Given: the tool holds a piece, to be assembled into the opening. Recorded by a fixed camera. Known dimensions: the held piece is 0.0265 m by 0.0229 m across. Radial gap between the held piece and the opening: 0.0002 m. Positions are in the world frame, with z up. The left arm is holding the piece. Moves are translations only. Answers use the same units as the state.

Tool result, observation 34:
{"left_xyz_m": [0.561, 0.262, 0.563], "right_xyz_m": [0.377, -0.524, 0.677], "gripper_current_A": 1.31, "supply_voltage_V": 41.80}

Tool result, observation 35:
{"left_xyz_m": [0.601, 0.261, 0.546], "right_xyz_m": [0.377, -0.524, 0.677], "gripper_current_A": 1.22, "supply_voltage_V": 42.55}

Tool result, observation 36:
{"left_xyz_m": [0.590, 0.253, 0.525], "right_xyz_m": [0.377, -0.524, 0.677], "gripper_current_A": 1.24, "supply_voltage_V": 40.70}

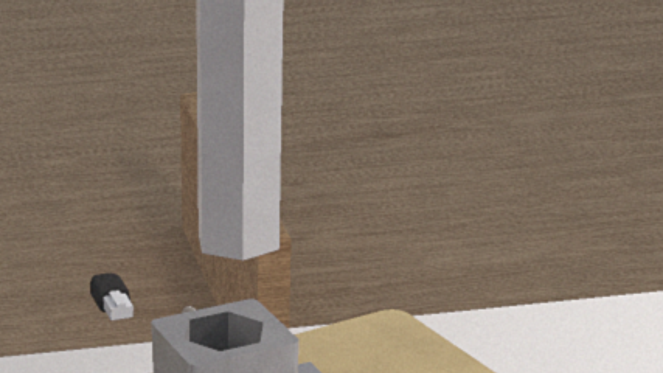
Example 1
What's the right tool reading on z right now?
0.677 m
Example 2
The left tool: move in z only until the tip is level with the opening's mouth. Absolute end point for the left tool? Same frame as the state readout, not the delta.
[0.590, 0.253, 0.496]
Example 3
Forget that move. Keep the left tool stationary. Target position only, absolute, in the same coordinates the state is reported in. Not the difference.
[0.590, 0.253, 0.525]
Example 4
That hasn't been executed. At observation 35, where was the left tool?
[0.601, 0.261, 0.546]
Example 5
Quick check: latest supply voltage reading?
40.70 V
